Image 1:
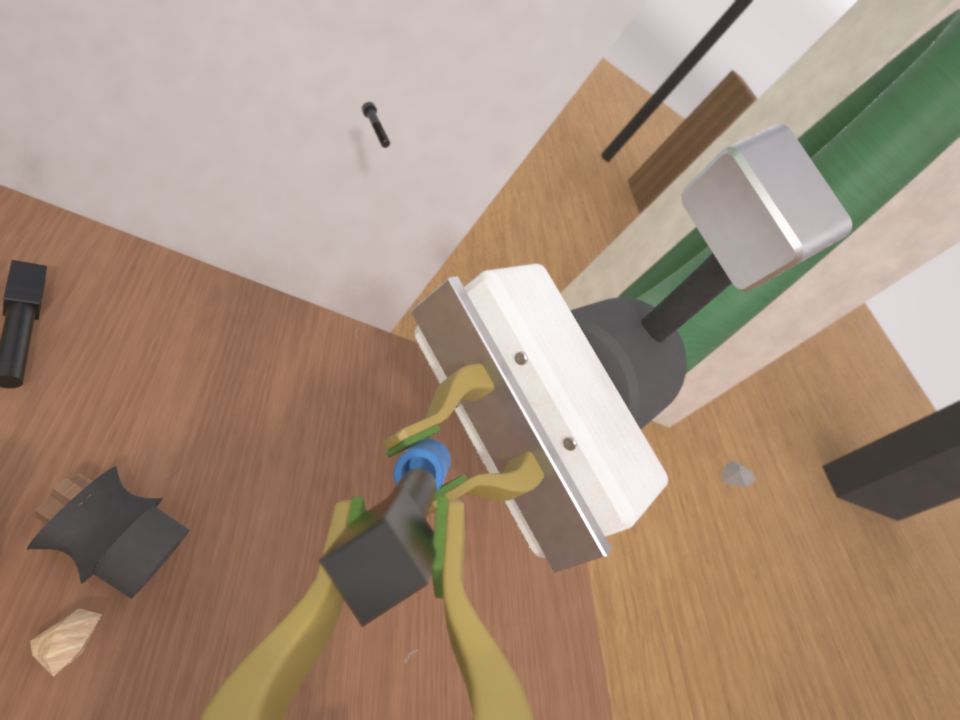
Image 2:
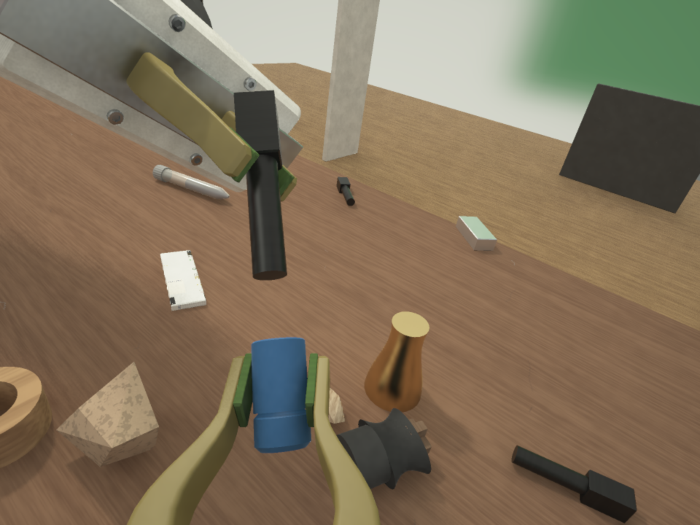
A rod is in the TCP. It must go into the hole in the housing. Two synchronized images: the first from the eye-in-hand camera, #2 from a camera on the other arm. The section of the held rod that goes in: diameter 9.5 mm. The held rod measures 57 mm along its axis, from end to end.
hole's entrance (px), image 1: [418, 474]
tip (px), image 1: [417, 487]
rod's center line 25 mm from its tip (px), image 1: [403, 515]
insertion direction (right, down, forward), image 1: [0.02, 0.02, 1.00]
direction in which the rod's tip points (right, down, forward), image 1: [0.01, -0.01, 1.00]
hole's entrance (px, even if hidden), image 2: [278, 341]
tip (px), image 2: [270, 275]
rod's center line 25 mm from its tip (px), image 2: [263, 194]
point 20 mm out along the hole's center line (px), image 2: [274, 269]
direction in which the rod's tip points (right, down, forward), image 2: [0.13, 0.95, -0.29]
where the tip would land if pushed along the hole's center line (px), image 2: [272, 340]
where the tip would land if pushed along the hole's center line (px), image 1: [426, 474]

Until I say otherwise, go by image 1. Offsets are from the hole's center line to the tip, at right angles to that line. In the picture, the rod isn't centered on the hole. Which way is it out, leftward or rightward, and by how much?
Rightward, 2.1 mm

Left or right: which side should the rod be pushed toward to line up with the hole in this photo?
left

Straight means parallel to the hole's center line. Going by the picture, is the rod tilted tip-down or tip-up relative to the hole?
tip-up

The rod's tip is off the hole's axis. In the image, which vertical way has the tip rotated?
Up

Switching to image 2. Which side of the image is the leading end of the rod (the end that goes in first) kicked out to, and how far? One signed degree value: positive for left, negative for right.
-1.8°

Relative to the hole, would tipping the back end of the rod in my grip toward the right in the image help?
Yes

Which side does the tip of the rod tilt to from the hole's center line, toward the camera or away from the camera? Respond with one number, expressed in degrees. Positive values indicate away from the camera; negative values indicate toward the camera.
-0.7
